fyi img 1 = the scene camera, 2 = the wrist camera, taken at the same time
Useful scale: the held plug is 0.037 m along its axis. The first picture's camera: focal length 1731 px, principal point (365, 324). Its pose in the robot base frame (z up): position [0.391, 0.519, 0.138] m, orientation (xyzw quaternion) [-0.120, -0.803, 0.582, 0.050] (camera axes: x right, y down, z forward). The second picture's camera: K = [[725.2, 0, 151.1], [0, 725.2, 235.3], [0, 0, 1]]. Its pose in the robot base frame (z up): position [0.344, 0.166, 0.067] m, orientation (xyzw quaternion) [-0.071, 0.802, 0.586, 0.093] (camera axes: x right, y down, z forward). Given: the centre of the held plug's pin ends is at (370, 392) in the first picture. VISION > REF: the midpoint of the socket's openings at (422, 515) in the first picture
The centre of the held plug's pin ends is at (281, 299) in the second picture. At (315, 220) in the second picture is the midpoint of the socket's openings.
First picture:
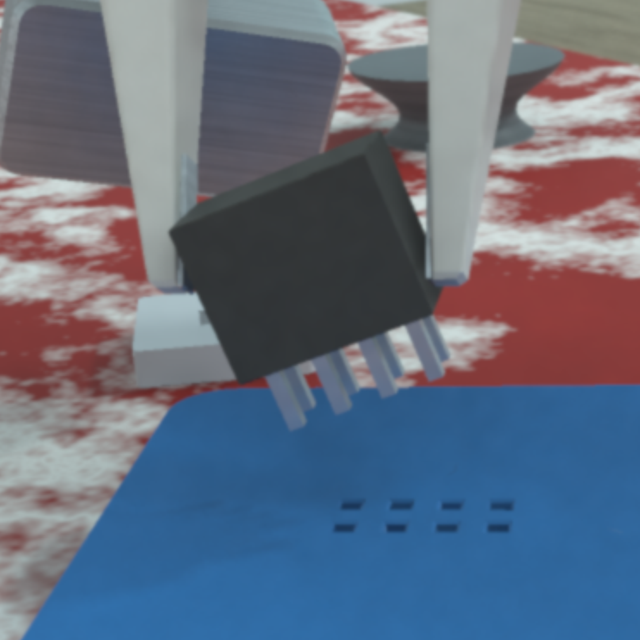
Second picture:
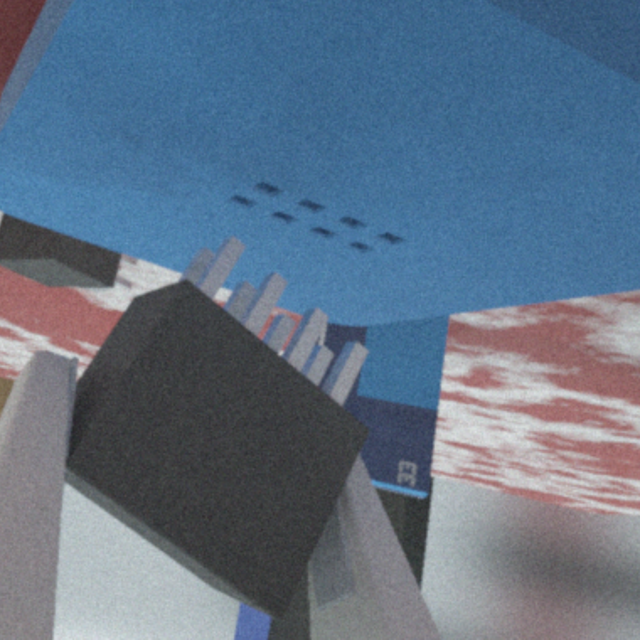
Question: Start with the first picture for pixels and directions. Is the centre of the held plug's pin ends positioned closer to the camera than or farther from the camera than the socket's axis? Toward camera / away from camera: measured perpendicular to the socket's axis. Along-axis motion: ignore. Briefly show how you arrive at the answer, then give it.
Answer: The first picture: leading end at (370, 392), socket at (422, 515)
The second picture: leading end at (281, 299), socket at (315, 220)
Let g be the gap along the axis, d the offset away from the first picture's camera, and s the offset to the right in the first picture
s ≈ -7.1 mm
In the first picture it looks 19.7 mm out along the axis: 0.91 g + 0.42 d + 0.01 s = 19.7
In the second picture it looks 12.1 mm out along the axis: 0.93 g - 0.33 d + 0.14 s = 12.1
Solving: g = 17.4 mm, d = 9.4 mm
Answer: farther

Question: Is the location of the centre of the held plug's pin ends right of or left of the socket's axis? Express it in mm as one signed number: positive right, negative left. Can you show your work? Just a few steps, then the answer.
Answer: Leading end at (370, 392), socket at (422, 515)
Gap along the axis ≈ 17.4 mm
Pushed straight in, it lands at (377, 492)
Its miss has a component of 44.3 px left
Scale that way ≈ 6.27 px/mm
Offset = 44.3 / 6.27 = 7.1 mm
Answer: -7.1

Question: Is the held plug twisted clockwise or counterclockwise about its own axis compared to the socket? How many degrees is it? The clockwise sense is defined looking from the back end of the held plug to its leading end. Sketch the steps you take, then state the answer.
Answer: Across its leading end, its midline runs from (296, 419) to (447, 365)
Matched to the socket, that would run from (296, 420) to (447, 364)
So it's rolled about 1° clockwise
Answer: 1 degree clockwise

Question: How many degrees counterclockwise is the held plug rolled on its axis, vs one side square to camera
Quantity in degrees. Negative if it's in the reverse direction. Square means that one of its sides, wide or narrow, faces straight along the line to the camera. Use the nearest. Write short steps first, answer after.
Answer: Across its leading end, its midline runs from (296, 419) to (447, 365)
Square to the camera, that would run from (295, 426) to (446, 358)
So it's rolled about 16° clockwise
Answer: -16

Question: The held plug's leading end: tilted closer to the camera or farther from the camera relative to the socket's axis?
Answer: closer

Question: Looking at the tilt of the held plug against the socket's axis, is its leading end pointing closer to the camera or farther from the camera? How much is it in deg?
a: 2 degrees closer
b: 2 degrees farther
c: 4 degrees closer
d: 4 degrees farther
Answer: c

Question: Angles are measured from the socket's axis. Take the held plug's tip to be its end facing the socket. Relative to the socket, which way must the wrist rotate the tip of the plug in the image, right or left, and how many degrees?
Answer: Left, 20 degrees
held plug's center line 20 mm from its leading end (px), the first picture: (320, 280)
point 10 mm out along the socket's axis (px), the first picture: (419, 456)
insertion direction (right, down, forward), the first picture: [0.06, 0.95, 0.32]
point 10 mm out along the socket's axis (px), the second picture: (305, 277)
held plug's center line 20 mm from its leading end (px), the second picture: (215, 416)
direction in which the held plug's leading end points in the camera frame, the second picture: [0.52, -0.75, 0.40]
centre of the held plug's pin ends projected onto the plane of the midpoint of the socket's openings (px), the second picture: (302, 190)

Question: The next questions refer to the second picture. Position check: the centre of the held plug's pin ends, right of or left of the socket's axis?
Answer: left

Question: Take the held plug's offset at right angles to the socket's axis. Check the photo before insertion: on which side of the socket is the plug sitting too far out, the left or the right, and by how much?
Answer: The left, 2.9 mm
